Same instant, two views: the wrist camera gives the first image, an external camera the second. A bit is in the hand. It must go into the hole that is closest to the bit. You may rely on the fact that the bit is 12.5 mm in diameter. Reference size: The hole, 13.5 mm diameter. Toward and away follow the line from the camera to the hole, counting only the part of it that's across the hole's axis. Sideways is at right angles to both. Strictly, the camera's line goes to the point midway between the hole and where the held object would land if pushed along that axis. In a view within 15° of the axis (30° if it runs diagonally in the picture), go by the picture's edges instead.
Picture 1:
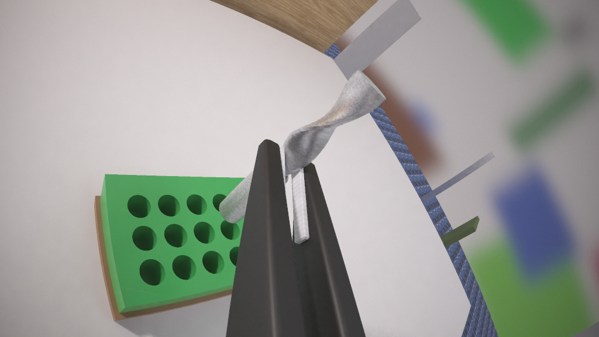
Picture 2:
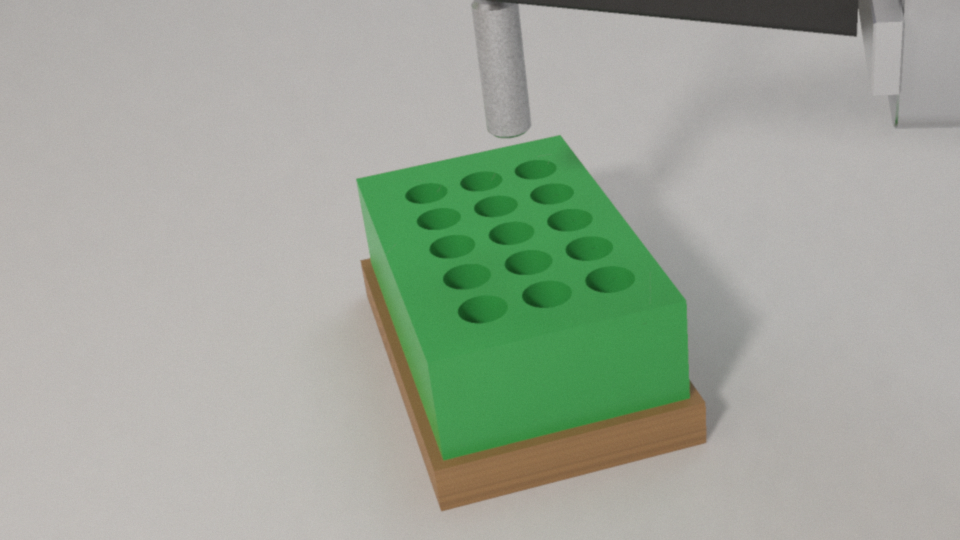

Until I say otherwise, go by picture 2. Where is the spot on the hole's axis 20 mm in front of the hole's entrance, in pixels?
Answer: (504, 172)
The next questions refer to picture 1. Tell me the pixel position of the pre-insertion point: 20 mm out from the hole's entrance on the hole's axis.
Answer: (219, 218)
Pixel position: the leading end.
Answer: (229, 212)
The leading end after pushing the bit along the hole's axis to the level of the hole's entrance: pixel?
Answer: (202, 236)
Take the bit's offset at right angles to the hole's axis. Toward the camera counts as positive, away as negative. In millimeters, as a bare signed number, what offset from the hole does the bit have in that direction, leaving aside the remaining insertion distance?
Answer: 3
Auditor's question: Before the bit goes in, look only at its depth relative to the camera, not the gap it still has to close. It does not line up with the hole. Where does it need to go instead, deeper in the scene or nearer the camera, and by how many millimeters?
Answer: Deeper in the scene, 3 mm
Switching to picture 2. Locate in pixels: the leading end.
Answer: (509, 130)
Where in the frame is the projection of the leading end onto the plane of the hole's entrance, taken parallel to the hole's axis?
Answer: (521, 234)
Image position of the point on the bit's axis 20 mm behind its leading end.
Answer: (501, 63)
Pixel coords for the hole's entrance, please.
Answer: (511, 233)
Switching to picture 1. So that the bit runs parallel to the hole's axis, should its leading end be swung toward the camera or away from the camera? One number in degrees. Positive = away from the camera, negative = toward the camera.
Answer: 0
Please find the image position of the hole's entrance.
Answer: (204, 232)
